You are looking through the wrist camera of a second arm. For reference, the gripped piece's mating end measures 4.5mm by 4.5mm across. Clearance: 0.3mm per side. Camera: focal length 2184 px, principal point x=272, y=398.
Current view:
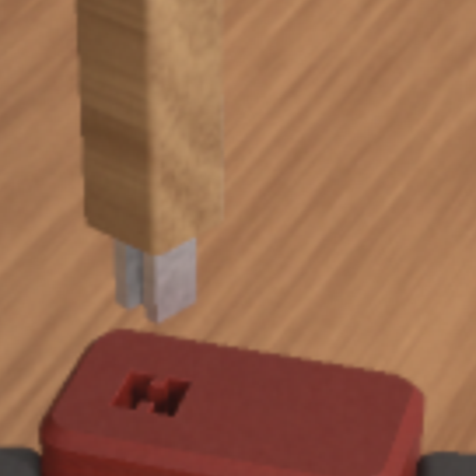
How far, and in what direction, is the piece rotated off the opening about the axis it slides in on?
27 degrees clockwise
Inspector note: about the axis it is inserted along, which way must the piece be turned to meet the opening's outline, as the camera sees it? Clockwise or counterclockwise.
counterclockwise
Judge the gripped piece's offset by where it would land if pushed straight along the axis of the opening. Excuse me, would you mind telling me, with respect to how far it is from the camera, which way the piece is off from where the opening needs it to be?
Too near the camera
